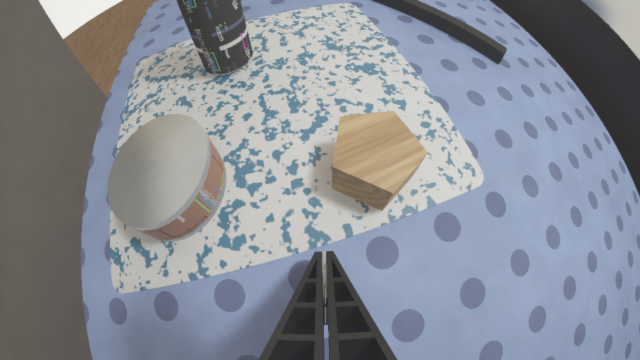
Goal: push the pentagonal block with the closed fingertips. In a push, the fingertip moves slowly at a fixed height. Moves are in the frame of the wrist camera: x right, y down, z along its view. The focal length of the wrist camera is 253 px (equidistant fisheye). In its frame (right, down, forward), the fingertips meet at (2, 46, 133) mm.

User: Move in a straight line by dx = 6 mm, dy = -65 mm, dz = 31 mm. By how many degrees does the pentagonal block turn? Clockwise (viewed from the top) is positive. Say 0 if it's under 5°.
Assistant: 37

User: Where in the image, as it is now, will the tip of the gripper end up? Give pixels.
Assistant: (333, 151)

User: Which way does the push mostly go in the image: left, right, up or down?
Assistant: up

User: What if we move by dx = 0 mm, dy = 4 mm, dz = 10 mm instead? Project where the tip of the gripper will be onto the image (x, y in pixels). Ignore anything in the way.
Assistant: (324, 265)

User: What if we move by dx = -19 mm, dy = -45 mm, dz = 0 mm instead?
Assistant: (289, 182)
